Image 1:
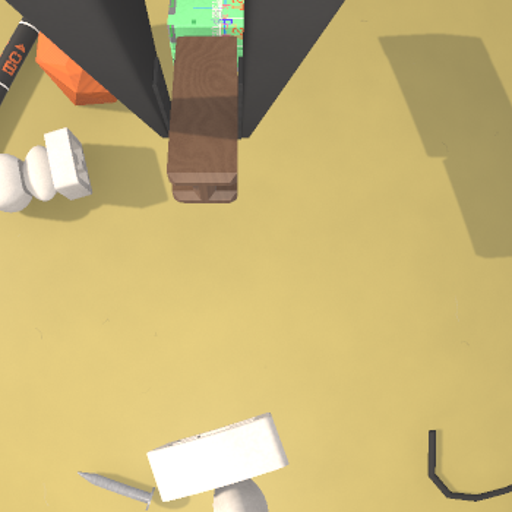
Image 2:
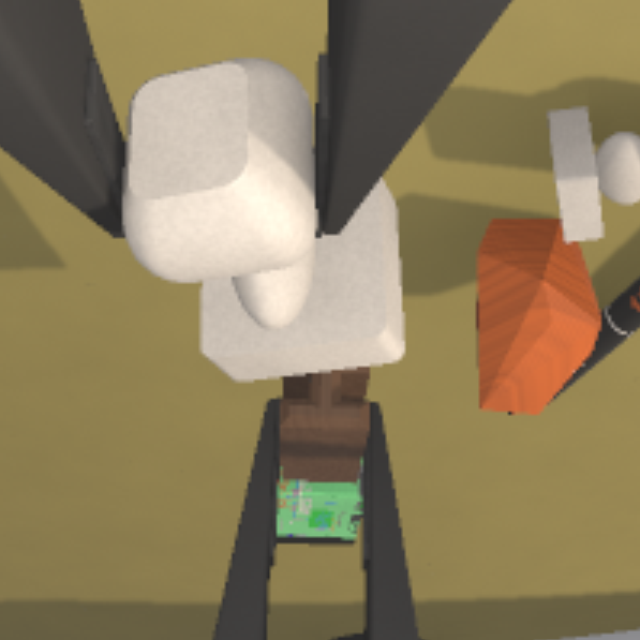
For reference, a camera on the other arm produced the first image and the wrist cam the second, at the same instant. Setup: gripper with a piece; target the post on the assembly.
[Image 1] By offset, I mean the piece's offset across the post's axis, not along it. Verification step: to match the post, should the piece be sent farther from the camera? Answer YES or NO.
YES
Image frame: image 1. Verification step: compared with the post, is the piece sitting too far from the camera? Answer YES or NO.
NO
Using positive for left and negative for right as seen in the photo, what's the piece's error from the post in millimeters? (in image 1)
-3 mm
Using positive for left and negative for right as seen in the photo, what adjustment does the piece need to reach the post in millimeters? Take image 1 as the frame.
+3 mm
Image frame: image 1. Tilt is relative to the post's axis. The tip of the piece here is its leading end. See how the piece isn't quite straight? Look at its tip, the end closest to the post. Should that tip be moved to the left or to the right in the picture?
Right
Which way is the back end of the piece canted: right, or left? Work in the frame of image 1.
It's canted right.
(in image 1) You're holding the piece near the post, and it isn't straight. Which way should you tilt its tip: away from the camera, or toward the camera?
toward
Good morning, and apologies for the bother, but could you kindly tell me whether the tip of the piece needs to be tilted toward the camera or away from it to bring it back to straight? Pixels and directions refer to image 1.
Toward
